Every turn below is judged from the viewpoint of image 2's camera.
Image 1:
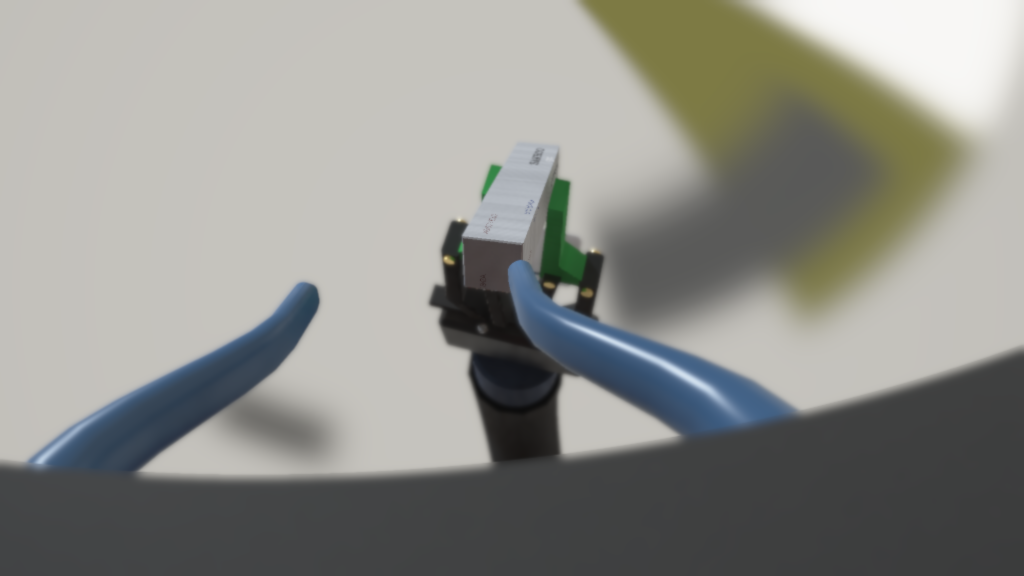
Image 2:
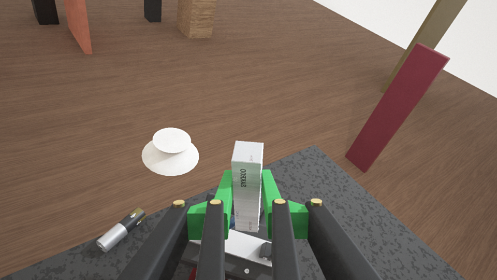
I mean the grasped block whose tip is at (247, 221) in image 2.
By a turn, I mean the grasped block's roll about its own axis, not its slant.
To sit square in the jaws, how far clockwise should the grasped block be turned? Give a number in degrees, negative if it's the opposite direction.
-7
